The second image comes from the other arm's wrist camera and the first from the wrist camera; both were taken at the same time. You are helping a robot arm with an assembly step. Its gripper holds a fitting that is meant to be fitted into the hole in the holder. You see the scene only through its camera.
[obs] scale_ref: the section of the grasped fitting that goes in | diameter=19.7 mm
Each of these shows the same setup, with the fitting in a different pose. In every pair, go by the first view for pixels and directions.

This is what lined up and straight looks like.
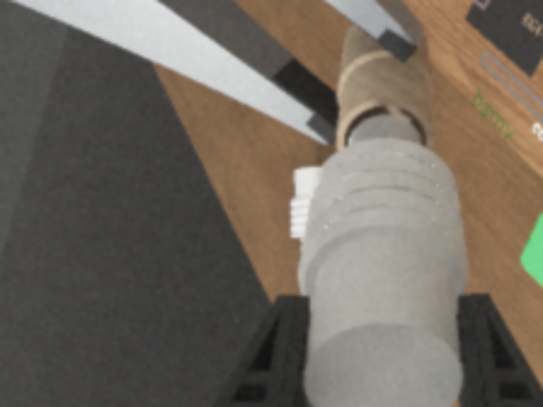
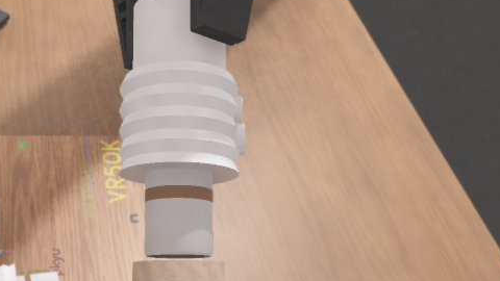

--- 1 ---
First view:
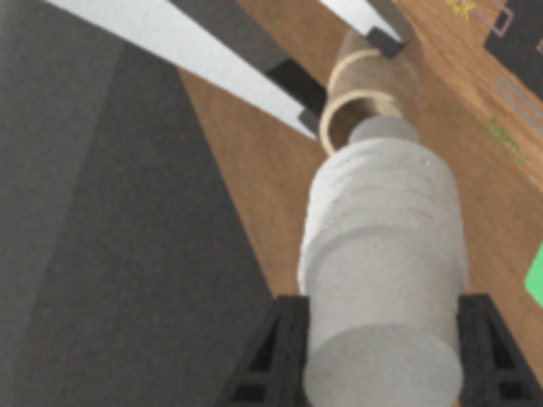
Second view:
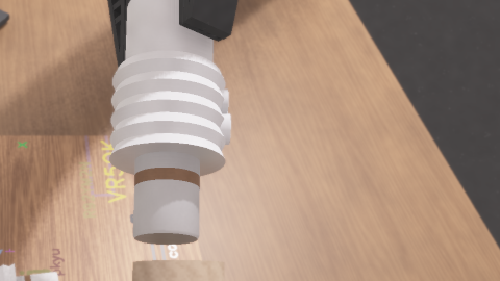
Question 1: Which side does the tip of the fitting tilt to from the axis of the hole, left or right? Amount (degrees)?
4 degrees left
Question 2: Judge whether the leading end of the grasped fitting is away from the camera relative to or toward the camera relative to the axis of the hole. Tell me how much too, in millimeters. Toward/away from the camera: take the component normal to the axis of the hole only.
1.3 mm toward
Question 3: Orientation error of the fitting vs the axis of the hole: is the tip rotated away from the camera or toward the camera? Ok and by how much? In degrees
3 degrees toward
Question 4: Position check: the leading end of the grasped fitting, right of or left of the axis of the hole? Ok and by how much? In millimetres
5.4 mm right
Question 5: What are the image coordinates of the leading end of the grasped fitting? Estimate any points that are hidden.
(385, 145)
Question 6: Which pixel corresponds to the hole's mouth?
(367, 133)
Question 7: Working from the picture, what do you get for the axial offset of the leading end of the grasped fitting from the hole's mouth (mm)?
7.2

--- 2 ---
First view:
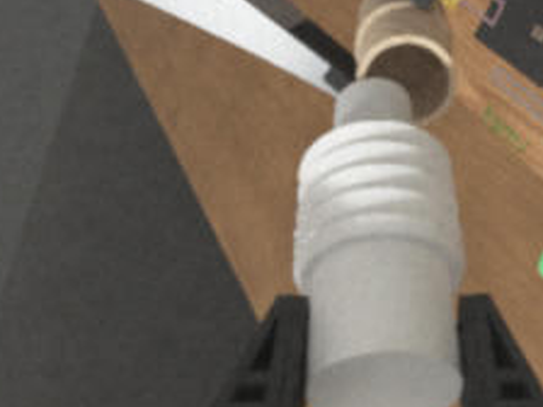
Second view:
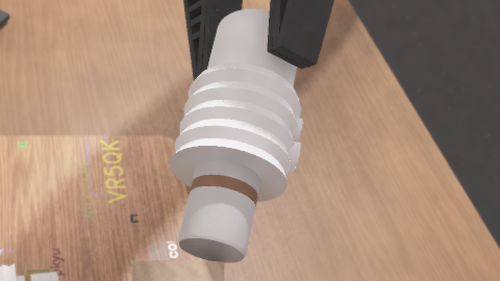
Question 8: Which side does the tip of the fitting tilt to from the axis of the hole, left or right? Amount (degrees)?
2 degrees left
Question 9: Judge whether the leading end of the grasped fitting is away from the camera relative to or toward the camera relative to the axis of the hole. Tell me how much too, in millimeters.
4.8 mm away
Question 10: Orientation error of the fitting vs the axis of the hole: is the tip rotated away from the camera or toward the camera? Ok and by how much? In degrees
18 degrees toward
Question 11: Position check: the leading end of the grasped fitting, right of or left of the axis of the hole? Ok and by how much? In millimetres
8.7 mm left
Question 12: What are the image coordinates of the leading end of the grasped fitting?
(373, 105)
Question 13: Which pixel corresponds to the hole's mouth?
(406, 83)
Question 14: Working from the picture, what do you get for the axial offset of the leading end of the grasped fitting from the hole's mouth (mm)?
3.1

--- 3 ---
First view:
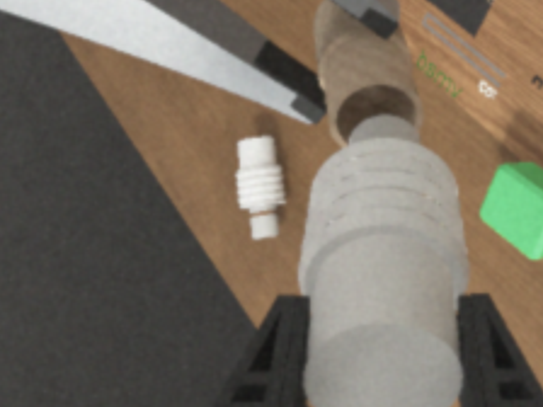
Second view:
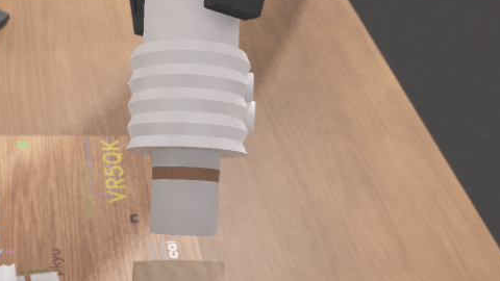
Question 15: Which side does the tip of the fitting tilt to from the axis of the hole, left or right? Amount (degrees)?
7 degrees right
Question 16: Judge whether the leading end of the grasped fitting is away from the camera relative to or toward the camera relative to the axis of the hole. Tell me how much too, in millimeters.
2.9 mm away
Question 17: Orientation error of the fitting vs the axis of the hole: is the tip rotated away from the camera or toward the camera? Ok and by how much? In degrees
5 degrees away
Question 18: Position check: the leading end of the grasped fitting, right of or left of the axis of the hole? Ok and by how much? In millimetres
0.8 mm right
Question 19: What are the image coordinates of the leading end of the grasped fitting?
(385, 145)
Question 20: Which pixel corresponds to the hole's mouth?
(376, 119)
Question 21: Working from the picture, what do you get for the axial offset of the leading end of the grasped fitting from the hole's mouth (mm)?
8.6

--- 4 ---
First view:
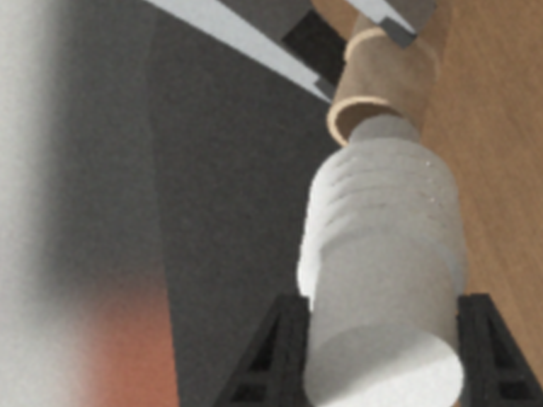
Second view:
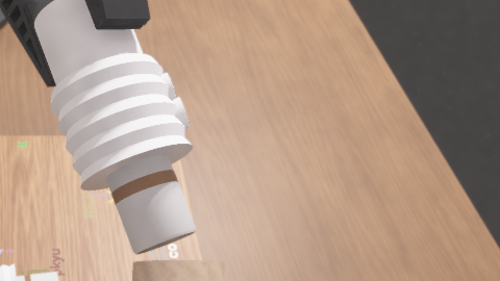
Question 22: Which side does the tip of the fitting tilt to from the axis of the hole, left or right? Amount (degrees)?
8 degrees left
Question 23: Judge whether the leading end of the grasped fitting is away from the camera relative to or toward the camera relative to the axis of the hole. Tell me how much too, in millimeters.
2.2 mm toward
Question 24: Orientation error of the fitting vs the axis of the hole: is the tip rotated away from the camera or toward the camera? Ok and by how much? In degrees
20 degrees away
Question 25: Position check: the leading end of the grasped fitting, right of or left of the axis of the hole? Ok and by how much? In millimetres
4.1 mm right
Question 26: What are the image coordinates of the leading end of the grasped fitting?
(385, 145)
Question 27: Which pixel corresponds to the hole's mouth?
(374, 129)
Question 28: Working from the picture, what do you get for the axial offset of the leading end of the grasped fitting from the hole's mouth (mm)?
5.9

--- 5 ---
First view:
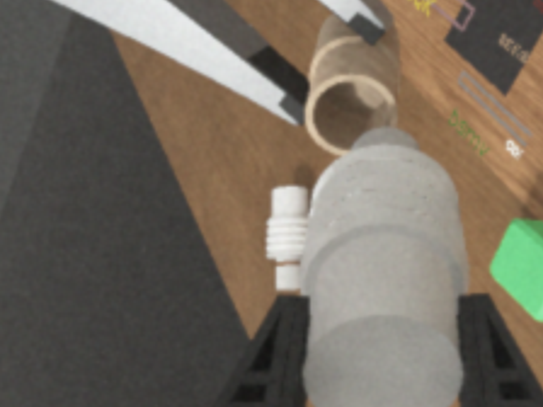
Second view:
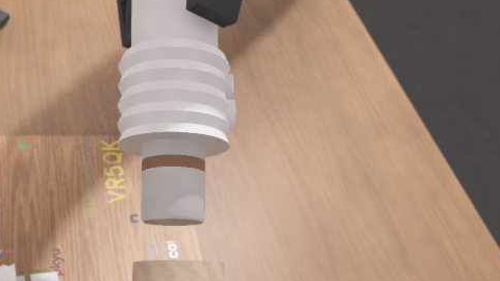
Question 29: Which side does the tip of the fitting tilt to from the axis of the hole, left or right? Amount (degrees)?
0 degrees
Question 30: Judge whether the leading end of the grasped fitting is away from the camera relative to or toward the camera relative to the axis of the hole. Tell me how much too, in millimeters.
5.3 mm away
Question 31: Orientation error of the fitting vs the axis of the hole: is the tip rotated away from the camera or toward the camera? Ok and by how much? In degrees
0 degrees
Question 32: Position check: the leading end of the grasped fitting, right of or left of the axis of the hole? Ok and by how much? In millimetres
10.1 mm right
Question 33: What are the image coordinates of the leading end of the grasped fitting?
(386, 157)
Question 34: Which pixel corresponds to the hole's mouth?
(351, 116)
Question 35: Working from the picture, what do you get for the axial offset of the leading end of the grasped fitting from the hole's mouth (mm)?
13.0
